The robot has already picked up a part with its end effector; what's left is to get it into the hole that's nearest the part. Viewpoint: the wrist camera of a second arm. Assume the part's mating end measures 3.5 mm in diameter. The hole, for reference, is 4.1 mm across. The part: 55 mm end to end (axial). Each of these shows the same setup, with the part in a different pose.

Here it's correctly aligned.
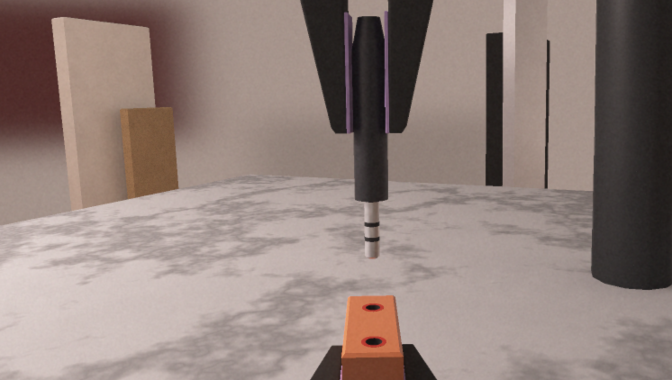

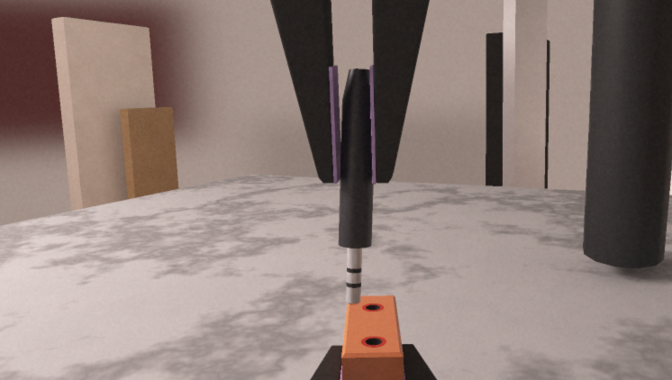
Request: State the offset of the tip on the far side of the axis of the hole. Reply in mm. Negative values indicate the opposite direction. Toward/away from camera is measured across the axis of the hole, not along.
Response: -0.2
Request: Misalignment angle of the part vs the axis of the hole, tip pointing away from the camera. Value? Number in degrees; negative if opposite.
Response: -4
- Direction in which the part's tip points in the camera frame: [-0.03, 1.00, 0.07]

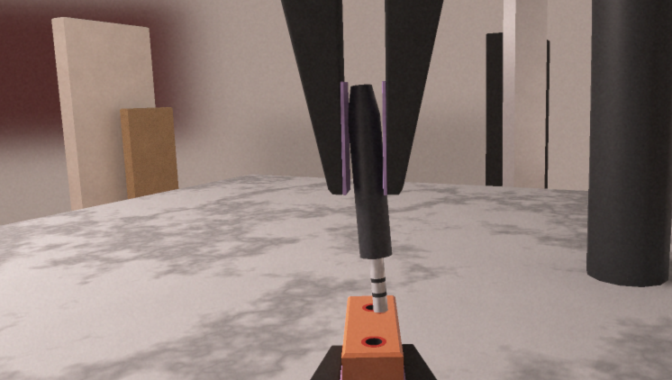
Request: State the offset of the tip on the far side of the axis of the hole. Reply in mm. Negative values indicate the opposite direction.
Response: 2.2
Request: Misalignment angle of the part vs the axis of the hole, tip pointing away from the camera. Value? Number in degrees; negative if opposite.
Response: -4
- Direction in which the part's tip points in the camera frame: [0.09, 0.99, 0.06]

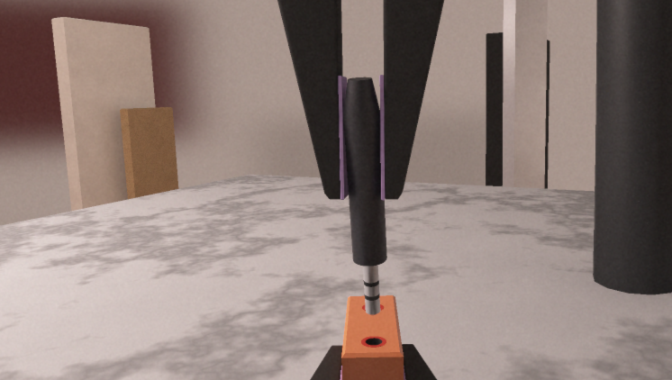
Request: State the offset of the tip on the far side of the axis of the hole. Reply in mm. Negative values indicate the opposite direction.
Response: -1.5
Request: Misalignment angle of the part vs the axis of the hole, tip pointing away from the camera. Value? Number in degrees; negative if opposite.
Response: 9
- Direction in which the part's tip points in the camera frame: [0.05, 0.96, 0.29]

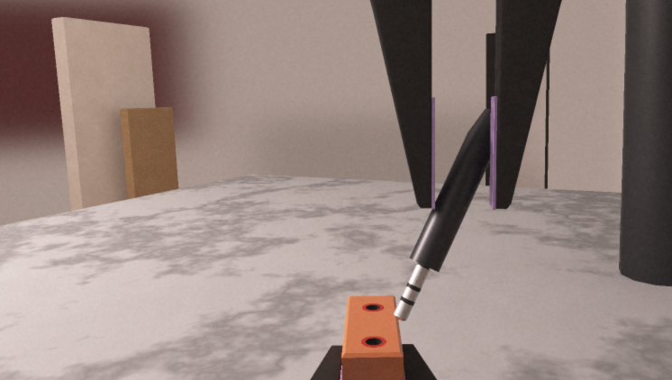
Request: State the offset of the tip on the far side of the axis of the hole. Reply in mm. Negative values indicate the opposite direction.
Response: -0.4
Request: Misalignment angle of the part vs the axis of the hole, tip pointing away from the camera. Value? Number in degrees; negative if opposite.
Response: -13
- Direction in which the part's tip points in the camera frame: [-0.43, 0.90, -0.08]

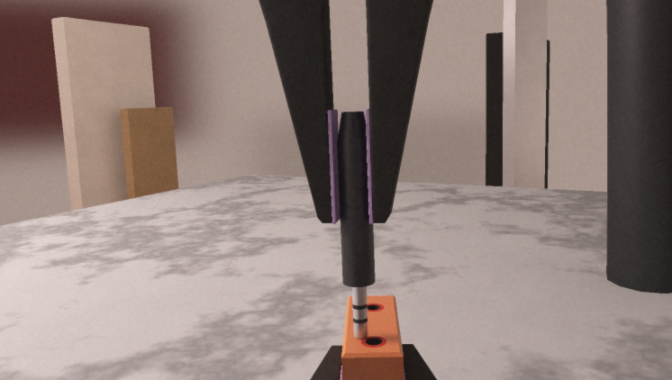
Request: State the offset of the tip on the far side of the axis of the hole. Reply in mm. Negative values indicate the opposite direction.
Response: 2.3
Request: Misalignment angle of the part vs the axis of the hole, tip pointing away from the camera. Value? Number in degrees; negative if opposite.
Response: 0
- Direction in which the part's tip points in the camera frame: [0.03, 0.99, 0.13]

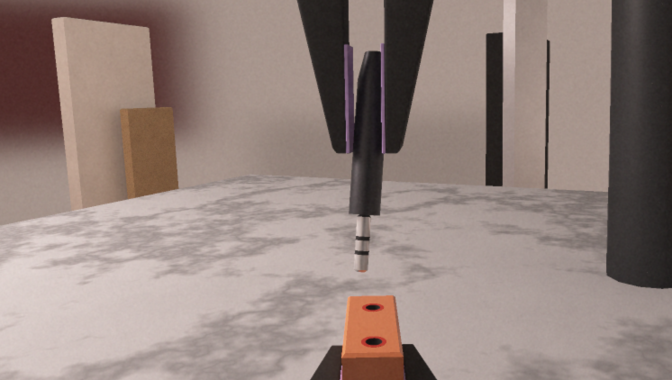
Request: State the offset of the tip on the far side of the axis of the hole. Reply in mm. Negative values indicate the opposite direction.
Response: 5.8
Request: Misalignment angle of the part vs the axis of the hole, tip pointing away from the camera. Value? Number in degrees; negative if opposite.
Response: -11
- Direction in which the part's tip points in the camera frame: [-0.06, 1.00, -0.06]

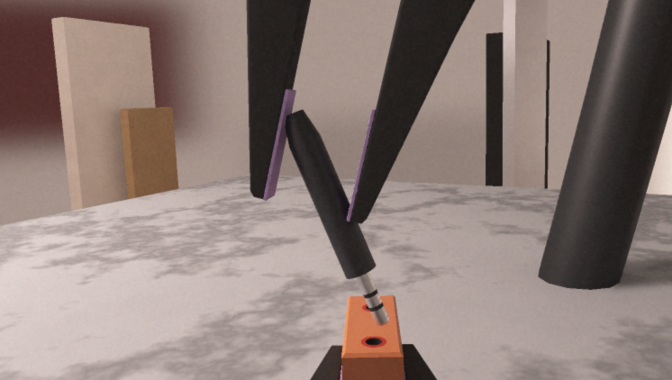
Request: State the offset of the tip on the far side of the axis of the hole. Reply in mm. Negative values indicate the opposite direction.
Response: 1.7
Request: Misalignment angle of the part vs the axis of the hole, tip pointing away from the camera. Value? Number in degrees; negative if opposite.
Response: -2
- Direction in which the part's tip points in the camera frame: [0.39, 0.92, 0.10]
